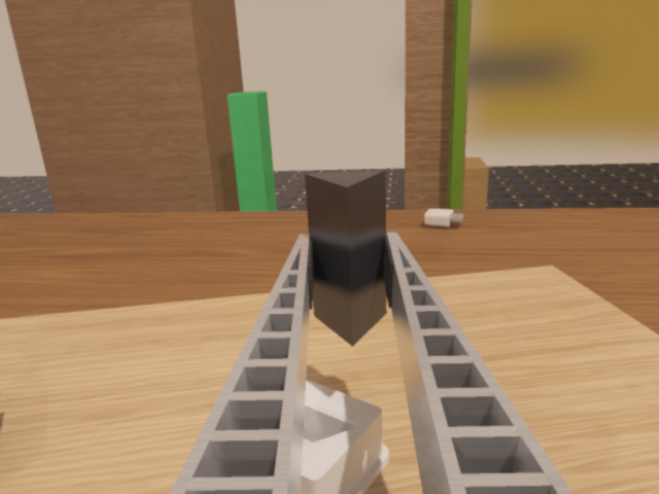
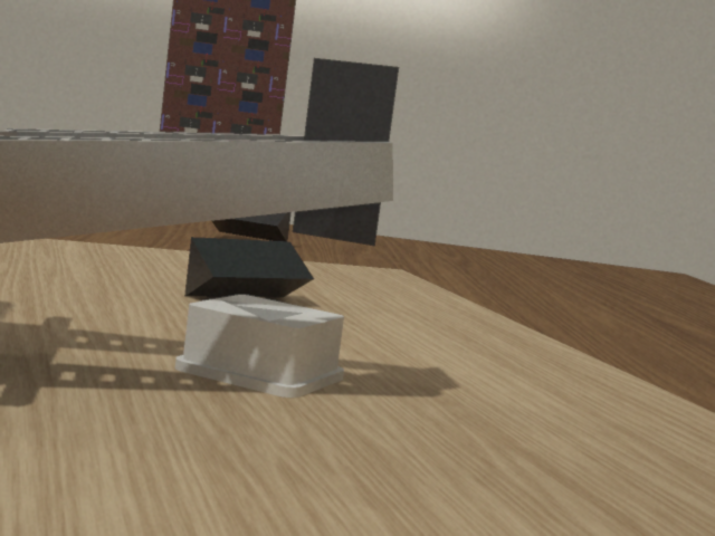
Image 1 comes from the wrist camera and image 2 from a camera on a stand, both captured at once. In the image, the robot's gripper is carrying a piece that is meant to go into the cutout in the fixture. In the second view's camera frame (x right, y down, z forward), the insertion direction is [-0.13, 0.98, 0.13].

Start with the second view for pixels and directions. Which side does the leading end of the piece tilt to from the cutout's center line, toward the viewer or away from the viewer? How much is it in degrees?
0°
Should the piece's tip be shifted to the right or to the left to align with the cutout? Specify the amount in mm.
Left, 18.3 mm
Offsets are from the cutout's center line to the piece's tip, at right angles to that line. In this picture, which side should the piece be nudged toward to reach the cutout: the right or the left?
It should be nudged toward the left.
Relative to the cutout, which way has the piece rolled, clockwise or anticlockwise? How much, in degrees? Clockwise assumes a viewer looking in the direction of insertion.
Anticlockwise, 35°
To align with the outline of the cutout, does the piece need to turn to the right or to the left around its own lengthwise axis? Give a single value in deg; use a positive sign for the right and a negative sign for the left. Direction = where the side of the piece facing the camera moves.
-35
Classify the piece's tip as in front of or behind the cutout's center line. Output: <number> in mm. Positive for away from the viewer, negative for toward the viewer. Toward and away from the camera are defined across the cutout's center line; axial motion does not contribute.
-11.3
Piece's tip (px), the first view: (351, 324)
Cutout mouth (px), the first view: (310, 423)
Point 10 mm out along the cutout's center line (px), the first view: (308, 396)
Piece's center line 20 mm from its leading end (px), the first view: (348, 266)
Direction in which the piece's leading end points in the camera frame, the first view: [0.05, 0.94, 0.34]
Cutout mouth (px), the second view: (268, 310)
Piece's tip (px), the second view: (341, 237)
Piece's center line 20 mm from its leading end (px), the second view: (351, 166)
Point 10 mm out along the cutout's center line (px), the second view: (272, 276)
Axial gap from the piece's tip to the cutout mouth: 25.1 mm
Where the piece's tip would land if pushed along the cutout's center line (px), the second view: (330, 325)
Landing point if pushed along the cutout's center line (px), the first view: (353, 390)
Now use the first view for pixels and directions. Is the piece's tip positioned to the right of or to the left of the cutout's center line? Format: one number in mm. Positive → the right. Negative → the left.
14.5
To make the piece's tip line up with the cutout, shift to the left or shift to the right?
Left
